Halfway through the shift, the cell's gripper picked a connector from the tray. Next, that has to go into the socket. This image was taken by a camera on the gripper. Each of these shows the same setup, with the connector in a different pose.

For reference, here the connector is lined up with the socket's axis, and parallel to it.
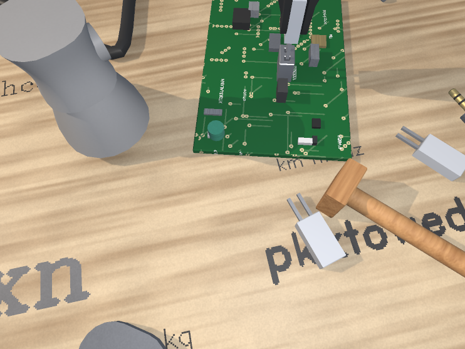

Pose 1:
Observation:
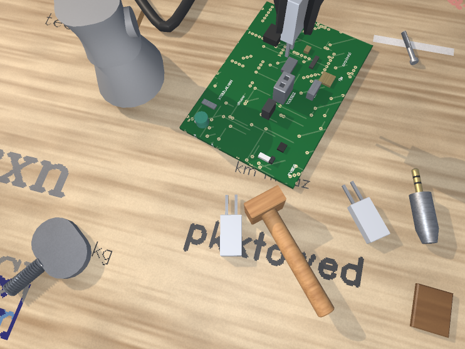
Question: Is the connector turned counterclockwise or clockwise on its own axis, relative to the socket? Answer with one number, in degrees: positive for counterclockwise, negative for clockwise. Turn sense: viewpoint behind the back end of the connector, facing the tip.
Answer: 0
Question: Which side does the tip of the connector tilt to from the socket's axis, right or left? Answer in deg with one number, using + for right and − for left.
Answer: 0
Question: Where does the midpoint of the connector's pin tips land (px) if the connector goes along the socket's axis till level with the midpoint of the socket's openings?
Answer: [284, 80]
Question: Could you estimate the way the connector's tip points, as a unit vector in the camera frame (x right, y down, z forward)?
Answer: [0.04, 0.28, 0.96]

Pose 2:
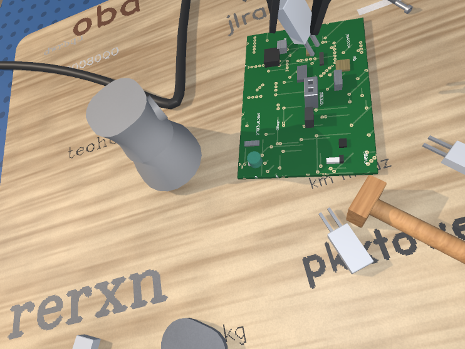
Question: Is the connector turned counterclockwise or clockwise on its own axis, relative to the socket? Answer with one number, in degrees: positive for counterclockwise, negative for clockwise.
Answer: -31
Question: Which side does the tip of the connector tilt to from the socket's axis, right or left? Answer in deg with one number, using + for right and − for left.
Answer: +20
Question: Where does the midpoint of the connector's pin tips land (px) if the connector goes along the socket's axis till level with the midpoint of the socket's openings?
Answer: [316, 85]
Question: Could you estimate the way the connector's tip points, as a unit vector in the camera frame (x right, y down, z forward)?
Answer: [0.57, 0.30, 0.77]

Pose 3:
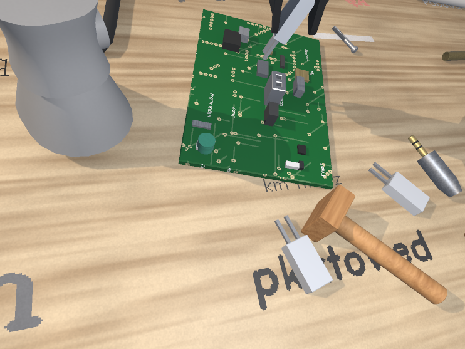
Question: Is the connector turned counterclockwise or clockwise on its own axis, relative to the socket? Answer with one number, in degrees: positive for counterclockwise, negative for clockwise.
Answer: 0
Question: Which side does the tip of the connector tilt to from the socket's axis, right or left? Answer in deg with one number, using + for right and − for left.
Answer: -13
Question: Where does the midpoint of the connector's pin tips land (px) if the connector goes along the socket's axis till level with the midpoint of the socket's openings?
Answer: [258, 69]
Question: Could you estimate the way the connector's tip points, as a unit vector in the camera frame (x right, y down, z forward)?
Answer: [-0.49, 0.47, 0.73]

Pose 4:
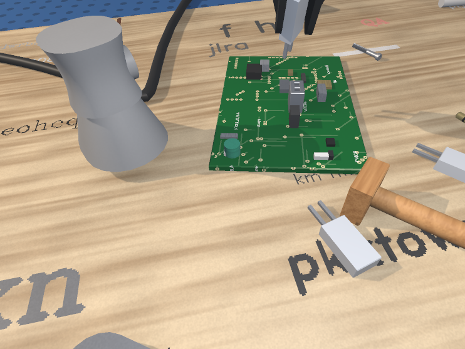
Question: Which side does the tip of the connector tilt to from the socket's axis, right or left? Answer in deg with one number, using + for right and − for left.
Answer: -5
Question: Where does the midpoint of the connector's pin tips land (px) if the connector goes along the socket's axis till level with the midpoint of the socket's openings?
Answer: [284, 87]
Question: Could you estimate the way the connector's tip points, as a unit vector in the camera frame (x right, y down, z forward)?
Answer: [0.01, 0.34, 0.94]

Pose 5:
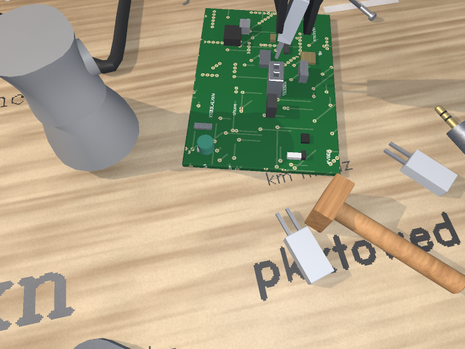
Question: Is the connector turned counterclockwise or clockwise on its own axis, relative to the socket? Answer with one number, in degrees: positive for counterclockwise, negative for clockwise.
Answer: -7
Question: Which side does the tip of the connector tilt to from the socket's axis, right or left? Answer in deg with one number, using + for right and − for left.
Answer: -11
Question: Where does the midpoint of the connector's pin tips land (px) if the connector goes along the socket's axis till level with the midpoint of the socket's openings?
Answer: [275, 62]
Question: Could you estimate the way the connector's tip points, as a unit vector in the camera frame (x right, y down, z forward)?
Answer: [-0.21, 0.35, 0.91]

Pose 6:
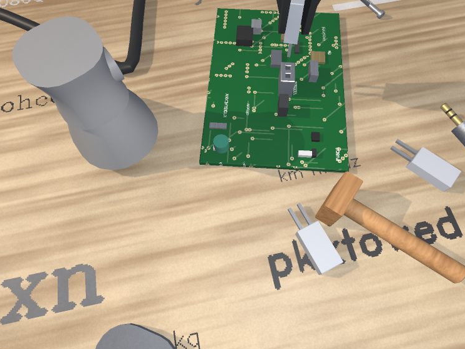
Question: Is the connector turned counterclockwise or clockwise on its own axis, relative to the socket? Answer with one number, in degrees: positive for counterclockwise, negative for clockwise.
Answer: -8
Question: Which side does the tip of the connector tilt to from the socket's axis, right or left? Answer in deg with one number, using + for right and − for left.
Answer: +2
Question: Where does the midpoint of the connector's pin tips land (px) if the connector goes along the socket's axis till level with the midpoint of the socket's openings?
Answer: [286, 66]
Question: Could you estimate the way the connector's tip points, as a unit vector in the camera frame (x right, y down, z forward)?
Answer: [0.05, 0.26, 0.96]
